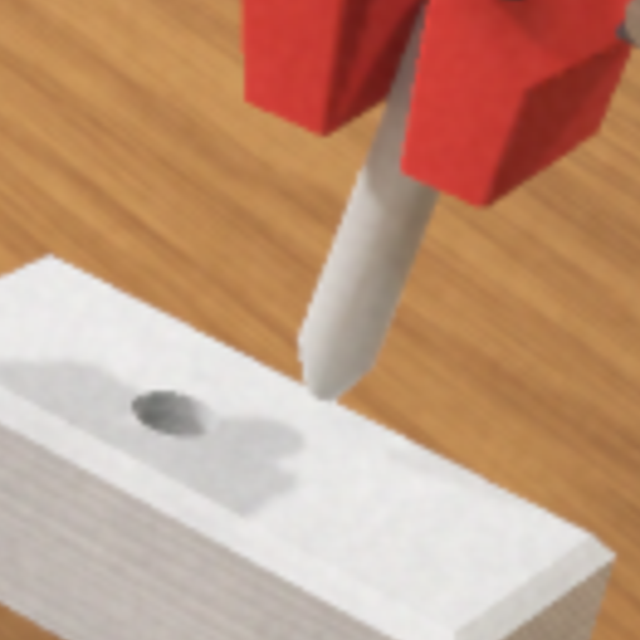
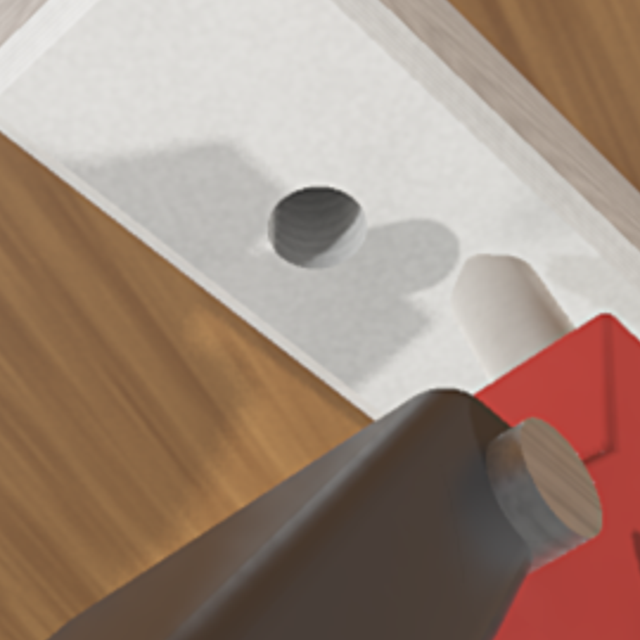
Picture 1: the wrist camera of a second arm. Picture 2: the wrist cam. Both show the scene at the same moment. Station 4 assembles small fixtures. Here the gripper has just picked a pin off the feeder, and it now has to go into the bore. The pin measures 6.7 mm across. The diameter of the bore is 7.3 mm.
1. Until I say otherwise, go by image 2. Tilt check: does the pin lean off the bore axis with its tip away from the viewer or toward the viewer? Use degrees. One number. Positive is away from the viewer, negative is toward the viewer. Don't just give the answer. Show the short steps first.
Tip at [477, 269]
10 mm back along its center line: [524, 342]
If it were straight, that would be at [501, 356]
The difference has a component of 8.2 px toward the viewer
At about 11.71 px/mm, that's 8.2 / 11.71 = 0.7 mm
Its back end leans asin(0.7 / 10) = 4° that way, so its tip points away from the viewer
=> 4
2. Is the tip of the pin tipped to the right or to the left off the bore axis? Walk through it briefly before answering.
Tip at [477, 269]
10 mm back along its center line: [524, 342]
If it were straight, that would be at [501, 356]
The difference has a component of 25.6 px to the right
At about 15.09 px/mm, that's 25.6 / 15.09 = 1.7 mm
Its back end leans asin(1.7 / 10) = 10° that way, so its tip points to the left
=> Left
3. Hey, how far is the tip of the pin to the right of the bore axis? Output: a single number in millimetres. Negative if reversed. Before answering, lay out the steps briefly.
Tip at [477, 269], bore at [317, 228]
Gap along the axis ≈ 3.7 mm
Pushed straight in, it lands at [470, 240]
Its miss has a component of 148.0 px to the right
Scale that way ≈ 13.53 px/mm
Offset = 148.0 / 13.53 = 10.9 mm
=> 10.9
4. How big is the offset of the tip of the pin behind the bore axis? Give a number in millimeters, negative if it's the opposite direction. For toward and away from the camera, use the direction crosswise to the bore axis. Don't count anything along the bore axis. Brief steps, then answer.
Image 2: tip at [477, 269], bore at [317, 228]
Image 1: tip at [320, 394], bore at [174, 413]
Let g be the gap along the axis, d the offset away from image 2's camera, and s the offset to the right in image 2
s ≈ 10.9 mm
In image 2 it looks 4.2 mm out along the axis: 0.56 g + 0.83 d - 0.08 s = 4.2
In image 1 it looks 4.2 mm out along the axis: 0.87 g - 0.44 d + 0.22 s = 4.2
Solving: g = 3.8 mm, d = 3.5 mm
=> 3.5
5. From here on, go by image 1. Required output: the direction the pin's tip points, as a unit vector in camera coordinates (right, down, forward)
[-0.32, 0.87, 0.37]
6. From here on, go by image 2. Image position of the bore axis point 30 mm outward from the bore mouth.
[349, 528]
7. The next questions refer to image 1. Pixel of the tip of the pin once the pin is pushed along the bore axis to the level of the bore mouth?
[311, 433]
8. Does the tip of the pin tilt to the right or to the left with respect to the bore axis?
Left
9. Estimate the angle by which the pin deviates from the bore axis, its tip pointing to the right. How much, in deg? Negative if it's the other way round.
-7
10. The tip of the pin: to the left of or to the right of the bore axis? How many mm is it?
11.3 mm right
